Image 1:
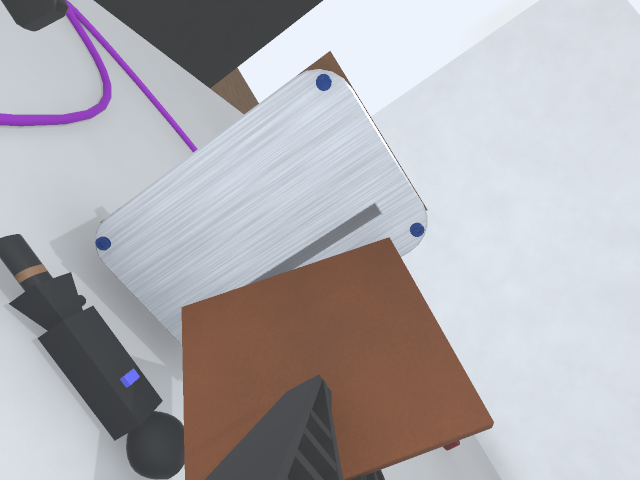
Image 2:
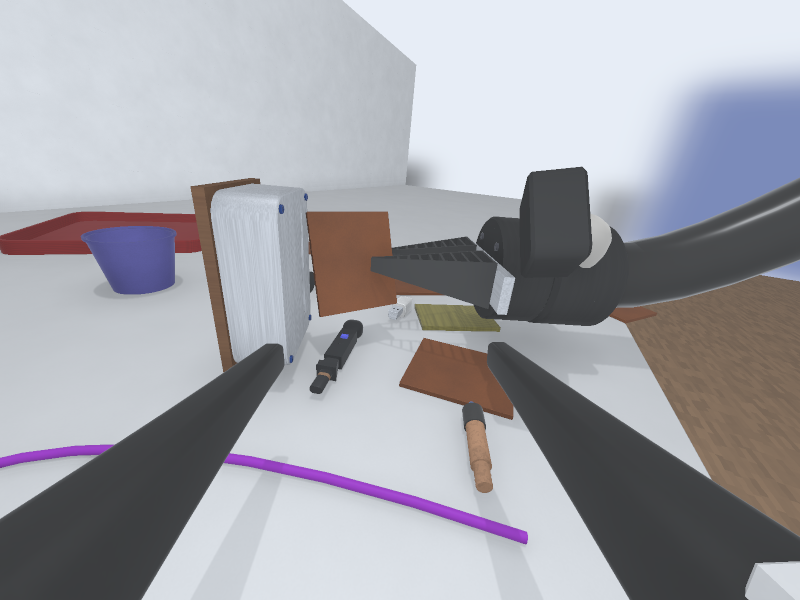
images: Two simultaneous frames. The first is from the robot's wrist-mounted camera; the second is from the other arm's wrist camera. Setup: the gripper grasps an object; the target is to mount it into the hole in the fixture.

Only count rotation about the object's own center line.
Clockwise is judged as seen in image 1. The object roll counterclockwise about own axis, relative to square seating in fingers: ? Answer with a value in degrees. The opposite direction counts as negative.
-18
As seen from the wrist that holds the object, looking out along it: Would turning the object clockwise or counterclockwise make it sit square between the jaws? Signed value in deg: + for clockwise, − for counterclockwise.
-18
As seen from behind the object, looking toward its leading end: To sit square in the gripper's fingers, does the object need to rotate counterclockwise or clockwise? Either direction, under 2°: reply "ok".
Counterclockwise
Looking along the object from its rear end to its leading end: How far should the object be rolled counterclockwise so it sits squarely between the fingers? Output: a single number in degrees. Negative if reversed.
18
